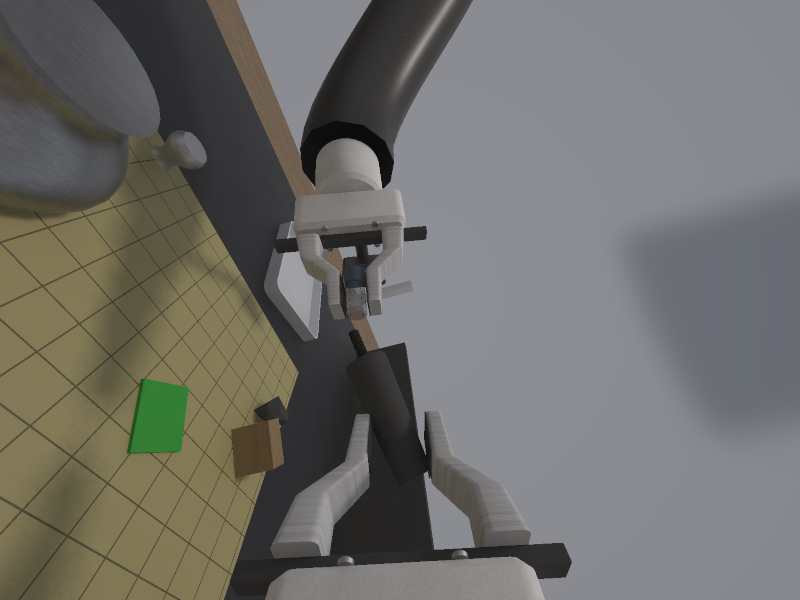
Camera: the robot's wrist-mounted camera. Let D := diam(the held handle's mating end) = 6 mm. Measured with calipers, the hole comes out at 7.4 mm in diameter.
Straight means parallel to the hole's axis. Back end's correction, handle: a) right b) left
b

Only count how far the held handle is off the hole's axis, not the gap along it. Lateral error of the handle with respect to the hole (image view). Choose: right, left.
Left
